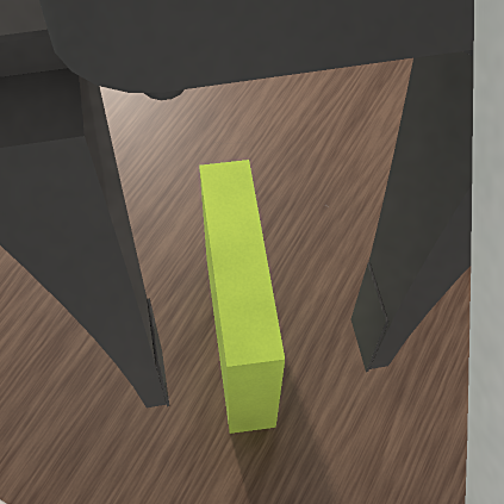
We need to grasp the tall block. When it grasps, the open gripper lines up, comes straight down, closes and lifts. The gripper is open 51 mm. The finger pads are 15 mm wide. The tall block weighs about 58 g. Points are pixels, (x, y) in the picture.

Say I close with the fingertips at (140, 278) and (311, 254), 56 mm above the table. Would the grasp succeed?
Yes
